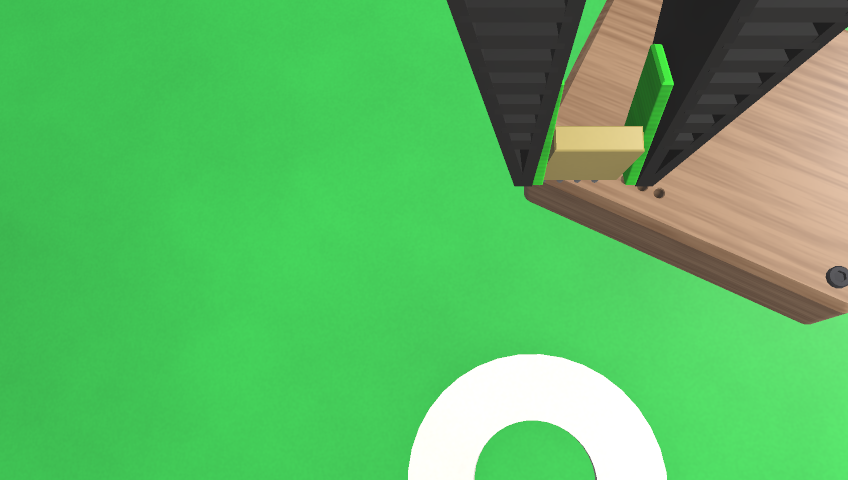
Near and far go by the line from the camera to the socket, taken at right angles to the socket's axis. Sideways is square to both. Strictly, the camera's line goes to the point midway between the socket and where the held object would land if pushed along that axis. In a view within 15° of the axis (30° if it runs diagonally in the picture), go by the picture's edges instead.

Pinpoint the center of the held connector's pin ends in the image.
(568,179)
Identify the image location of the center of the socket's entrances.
(634,182)
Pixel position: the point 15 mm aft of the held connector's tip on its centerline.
(585,157)
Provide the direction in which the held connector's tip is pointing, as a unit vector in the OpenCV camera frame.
[0.00, 0.19, 0.98]
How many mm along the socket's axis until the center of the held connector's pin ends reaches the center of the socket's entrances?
2 mm
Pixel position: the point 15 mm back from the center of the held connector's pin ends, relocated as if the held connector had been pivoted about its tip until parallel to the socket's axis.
(573,153)
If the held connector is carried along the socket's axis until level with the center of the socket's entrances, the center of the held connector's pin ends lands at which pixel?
(567,182)
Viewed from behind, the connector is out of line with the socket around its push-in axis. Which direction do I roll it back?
Clockwise
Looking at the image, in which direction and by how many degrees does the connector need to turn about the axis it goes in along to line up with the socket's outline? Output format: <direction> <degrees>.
clockwise 27.4
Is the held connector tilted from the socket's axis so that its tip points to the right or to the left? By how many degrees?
Left, 8.4 degrees
